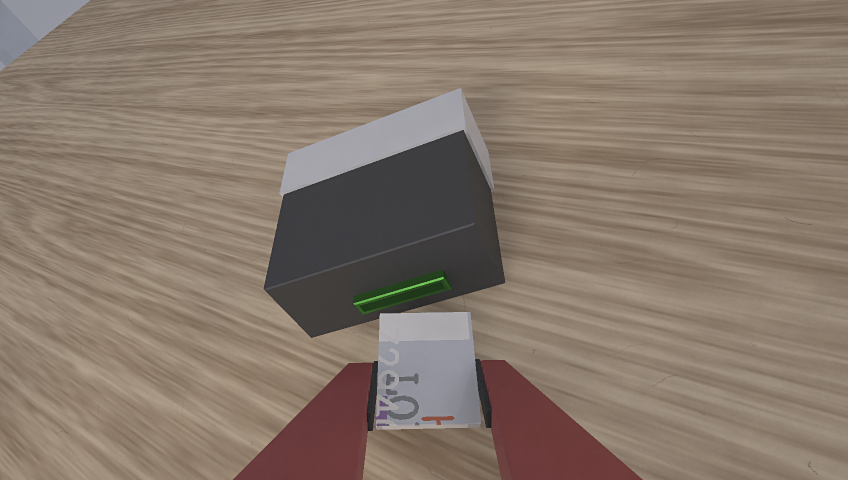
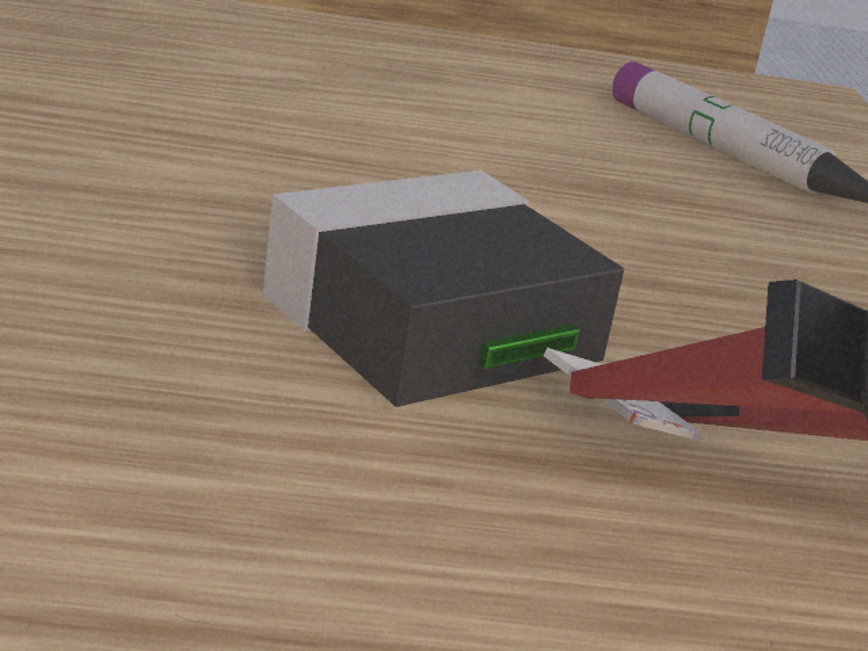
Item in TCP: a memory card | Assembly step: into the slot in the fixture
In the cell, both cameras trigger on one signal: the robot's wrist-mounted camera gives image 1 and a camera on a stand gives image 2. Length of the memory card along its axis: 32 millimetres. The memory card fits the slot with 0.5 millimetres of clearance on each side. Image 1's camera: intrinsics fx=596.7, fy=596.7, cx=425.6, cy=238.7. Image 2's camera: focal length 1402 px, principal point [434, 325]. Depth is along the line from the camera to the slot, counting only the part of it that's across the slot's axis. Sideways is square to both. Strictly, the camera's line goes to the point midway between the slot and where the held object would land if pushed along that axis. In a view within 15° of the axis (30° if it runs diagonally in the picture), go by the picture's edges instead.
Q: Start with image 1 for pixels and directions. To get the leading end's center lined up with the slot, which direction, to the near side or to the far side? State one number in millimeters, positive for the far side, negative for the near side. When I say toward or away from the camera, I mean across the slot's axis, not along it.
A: 2.5
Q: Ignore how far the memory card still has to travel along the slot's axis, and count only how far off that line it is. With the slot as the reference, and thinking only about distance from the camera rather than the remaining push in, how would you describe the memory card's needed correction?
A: Further from the camera
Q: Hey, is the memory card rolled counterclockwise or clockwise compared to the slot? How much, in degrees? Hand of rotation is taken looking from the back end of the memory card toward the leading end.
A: 23 degrees clockwise
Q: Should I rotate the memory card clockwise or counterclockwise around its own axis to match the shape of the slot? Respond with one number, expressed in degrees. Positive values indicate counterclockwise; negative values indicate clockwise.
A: 23
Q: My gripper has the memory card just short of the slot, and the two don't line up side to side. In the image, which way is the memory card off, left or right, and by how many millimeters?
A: Right, 6.3 mm
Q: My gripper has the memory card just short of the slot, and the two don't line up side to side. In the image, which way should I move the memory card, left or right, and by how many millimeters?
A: Left, 6.3 mm
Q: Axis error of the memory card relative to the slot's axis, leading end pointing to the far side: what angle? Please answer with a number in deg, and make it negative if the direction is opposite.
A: 0
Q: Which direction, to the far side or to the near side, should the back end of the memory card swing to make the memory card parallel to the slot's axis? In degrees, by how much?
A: 0 degrees
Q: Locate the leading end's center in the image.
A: [425, 314]
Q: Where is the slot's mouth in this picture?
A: [401, 297]
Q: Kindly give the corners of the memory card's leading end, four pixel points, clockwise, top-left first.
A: [379, 313], [470, 311], [469, 316], [380, 317]
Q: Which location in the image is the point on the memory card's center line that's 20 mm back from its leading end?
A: [427, 380]
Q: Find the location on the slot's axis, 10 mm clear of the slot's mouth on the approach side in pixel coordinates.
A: [401, 326]
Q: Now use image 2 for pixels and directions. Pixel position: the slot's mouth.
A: [534, 349]
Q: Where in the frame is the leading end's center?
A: [577, 361]
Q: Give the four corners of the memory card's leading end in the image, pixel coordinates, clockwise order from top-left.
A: [546, 347], [610, 366], [606, 374], [542, 355]
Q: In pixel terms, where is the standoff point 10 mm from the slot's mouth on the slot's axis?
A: [560, 369]
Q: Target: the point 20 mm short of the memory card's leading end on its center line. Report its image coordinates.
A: [633, 402]
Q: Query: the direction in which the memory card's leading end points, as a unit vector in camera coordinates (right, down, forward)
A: [-0.56, -0.45, 0.70]
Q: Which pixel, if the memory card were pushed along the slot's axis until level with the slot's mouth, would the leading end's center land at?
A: [556, 345]
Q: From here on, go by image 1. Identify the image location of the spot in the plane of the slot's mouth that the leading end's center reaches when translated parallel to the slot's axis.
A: [424, 291]
